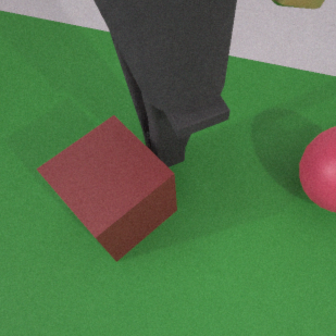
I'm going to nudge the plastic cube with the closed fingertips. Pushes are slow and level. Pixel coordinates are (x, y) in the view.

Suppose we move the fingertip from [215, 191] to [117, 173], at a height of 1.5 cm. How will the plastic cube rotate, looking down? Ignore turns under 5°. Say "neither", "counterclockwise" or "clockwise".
counterclockwise
